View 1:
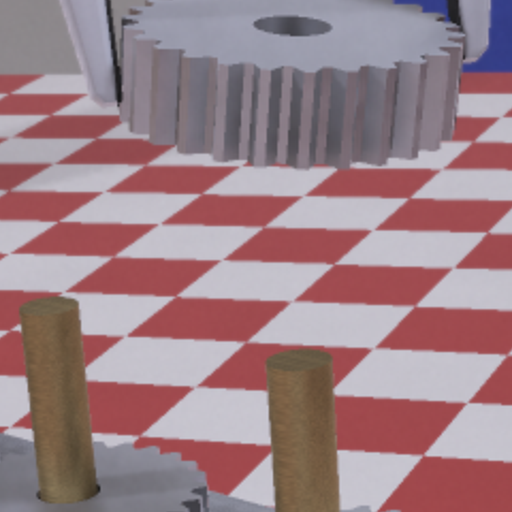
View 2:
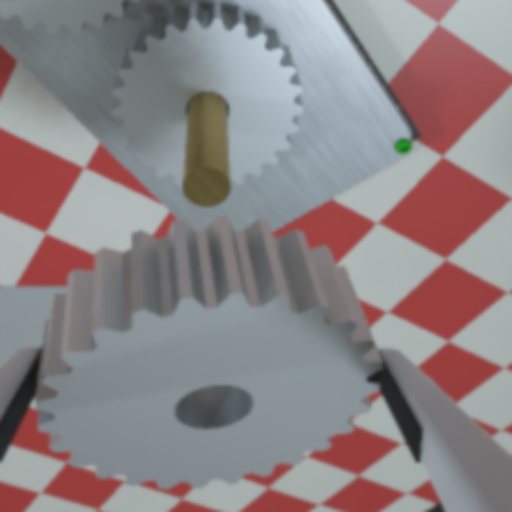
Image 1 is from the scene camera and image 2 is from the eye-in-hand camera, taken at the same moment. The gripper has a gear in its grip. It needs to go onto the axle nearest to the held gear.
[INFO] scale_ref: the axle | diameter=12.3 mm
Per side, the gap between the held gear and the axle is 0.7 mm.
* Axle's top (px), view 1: x=298, y=359
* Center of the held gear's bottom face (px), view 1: x=285, y=118
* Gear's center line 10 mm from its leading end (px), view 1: x=290, y=61
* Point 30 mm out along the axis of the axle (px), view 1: x=289, y=200
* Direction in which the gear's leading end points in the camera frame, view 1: [-0.03, 0.87, 0.49]
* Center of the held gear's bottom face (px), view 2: x=204, y=330
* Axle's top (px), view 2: x=206, y=187
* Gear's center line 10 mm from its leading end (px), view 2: x=210, y=376
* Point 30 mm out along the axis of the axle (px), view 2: x=205, y=269
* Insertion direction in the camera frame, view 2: [-0.01, -0.56, 0.83]
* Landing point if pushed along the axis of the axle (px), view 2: x=206, y=192
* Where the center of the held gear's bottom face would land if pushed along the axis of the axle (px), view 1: x=300, y=362
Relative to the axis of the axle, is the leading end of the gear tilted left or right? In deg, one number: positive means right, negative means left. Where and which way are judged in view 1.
-7.4
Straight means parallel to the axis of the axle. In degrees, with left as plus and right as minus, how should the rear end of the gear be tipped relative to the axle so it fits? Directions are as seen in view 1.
+7.4°
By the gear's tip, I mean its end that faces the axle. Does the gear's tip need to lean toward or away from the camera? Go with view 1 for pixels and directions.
It needs to lean toward the camera.
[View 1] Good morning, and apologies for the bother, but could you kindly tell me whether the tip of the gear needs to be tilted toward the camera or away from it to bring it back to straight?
Toward
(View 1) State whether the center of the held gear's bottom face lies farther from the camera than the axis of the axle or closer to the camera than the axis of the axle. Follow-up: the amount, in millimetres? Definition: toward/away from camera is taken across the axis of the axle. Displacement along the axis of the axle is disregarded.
2 mm closer
